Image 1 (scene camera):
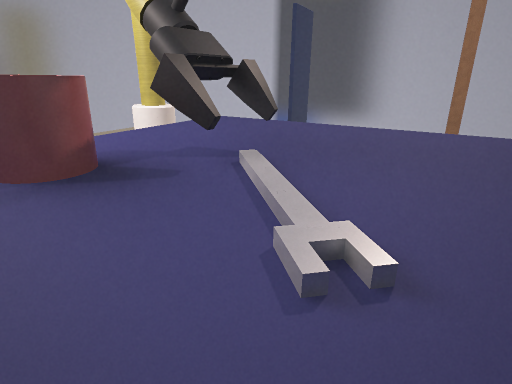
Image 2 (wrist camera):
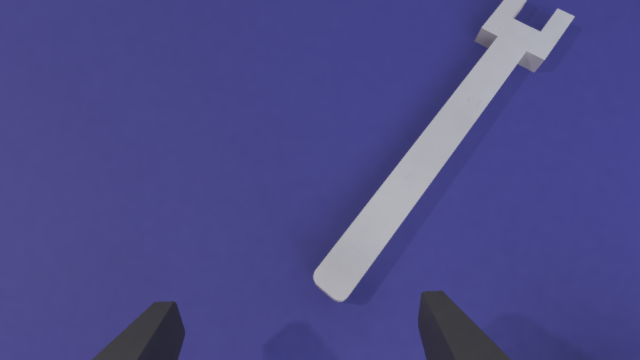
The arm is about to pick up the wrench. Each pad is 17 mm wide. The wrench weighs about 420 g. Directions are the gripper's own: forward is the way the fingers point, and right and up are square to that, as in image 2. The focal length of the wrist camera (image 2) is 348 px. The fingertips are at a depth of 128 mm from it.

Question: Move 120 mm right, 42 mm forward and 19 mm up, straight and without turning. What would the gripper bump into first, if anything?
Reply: Nothing
